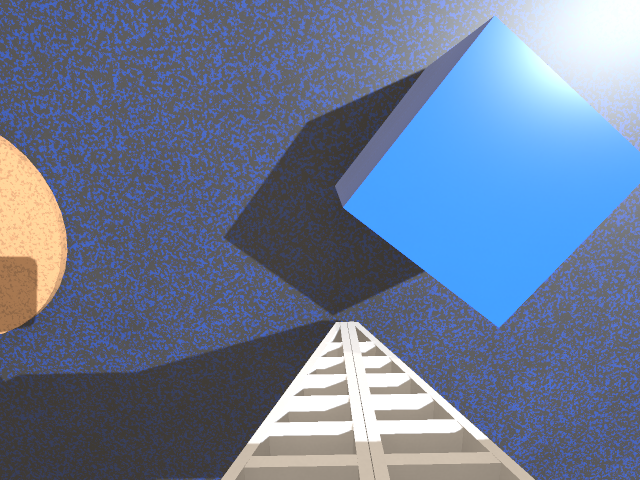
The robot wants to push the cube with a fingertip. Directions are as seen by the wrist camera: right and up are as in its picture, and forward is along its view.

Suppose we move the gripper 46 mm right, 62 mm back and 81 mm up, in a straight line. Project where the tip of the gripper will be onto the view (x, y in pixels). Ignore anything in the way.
(524, 107)

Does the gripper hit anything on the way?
Yes
